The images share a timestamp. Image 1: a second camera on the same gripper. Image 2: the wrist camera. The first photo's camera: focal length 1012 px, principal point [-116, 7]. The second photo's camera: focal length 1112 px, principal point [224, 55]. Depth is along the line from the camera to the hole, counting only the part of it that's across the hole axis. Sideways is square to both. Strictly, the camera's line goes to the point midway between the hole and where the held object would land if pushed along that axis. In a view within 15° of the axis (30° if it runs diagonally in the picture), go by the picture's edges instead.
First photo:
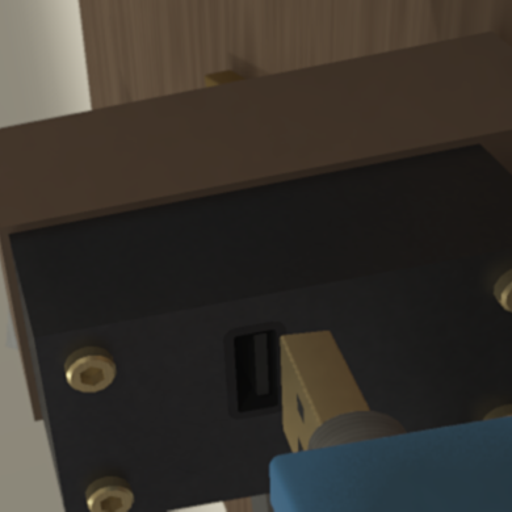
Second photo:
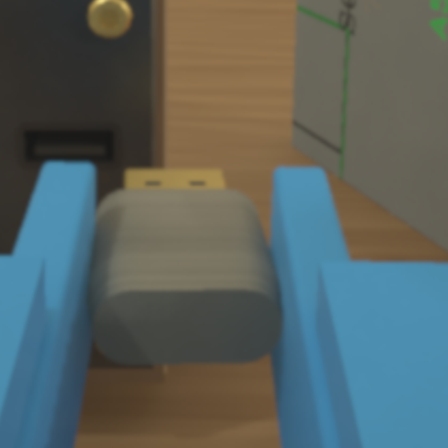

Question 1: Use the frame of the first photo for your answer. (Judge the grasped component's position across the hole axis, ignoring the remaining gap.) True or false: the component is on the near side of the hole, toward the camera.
True
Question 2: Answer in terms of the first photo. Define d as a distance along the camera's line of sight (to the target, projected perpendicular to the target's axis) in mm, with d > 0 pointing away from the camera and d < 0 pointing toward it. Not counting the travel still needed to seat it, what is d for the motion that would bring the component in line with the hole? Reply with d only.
14
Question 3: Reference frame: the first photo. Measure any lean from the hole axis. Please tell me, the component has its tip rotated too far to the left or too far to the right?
Too far to the right.
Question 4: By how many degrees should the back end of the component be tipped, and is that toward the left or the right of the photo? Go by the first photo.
4°, toward the right.
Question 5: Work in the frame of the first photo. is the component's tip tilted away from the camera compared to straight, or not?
yes
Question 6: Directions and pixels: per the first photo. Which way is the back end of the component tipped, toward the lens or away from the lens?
Toward the lens
